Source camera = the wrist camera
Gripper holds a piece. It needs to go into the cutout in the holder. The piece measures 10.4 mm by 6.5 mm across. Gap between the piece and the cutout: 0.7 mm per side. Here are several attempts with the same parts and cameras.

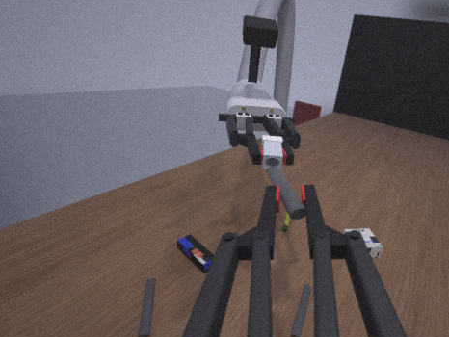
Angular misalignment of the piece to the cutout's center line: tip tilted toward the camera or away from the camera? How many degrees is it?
away, 4.8°

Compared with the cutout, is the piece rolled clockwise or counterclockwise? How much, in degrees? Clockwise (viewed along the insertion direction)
counterclockwise, 18.0°

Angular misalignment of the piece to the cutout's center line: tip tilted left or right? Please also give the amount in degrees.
left, 10.7°
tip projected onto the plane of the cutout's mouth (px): [272, 164]

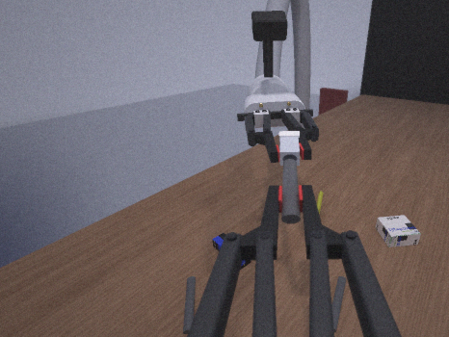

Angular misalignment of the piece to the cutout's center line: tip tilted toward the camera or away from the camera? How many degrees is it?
0.0°

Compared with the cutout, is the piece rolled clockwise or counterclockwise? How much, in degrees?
0.0°

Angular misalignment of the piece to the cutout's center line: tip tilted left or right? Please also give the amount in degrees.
0.0°
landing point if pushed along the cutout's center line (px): [289, 158]

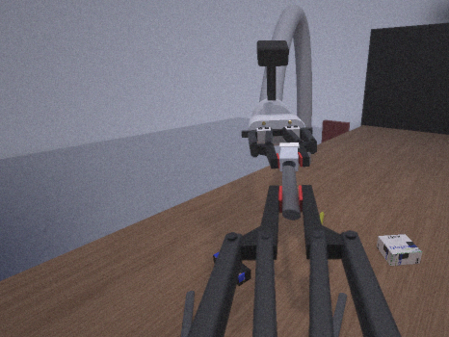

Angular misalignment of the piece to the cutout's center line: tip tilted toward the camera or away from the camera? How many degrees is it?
away, 0.2°

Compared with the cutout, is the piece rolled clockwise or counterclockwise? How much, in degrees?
clockwise, 15.6°

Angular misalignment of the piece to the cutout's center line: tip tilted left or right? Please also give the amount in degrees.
left, 1.8°
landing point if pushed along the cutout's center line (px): [289, 161]

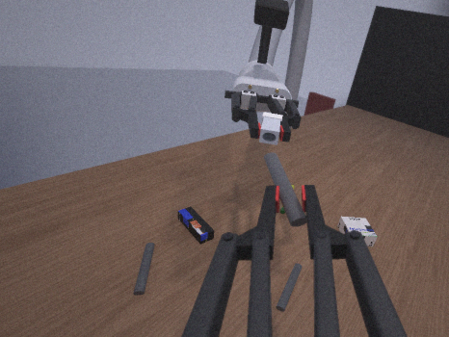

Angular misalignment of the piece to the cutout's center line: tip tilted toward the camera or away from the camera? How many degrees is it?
toward, 5.3°

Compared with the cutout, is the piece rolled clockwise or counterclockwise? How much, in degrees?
counterclockwise, 11.2°

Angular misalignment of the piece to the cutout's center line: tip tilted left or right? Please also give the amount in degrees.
left, 17.3°
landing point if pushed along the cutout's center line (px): [272, 142]

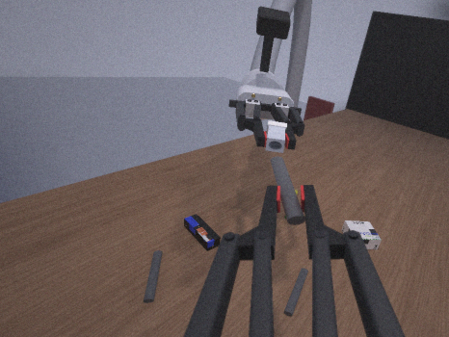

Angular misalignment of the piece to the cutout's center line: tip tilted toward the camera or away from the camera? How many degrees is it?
toward, 3.1°

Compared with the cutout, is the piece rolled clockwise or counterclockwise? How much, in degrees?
counterclockwise, 4.9°

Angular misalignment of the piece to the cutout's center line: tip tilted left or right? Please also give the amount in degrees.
left, 10.6°
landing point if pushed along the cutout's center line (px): [277, 146]

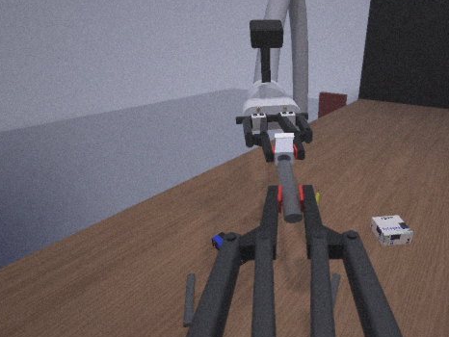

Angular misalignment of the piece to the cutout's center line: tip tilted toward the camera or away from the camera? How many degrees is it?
away, 0.5°

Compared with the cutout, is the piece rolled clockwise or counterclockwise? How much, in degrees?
counterclockwise, 3.0°

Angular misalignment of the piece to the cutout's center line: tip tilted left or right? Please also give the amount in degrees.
left, 4.8°
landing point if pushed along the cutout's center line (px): [284, 153]

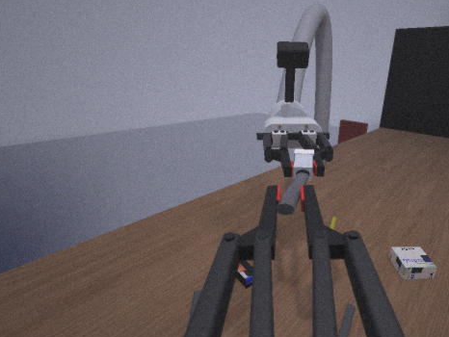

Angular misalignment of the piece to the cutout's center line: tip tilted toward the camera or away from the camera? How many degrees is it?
away, 7.6°

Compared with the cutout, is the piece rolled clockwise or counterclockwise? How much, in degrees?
counterclockwise, 1.6°

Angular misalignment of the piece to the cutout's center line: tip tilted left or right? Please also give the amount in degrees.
right, 6.5°
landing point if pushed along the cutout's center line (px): [302, 171]

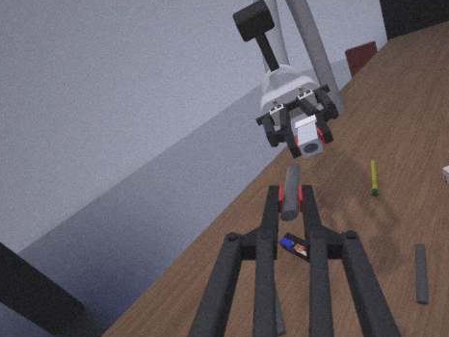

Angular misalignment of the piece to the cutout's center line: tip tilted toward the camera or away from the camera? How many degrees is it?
away, 9.4°

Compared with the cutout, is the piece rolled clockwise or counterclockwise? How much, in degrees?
clockwise, 0.6°

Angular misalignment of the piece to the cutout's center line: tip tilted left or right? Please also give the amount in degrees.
right, 1.2°
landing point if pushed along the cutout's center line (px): [293, 166]
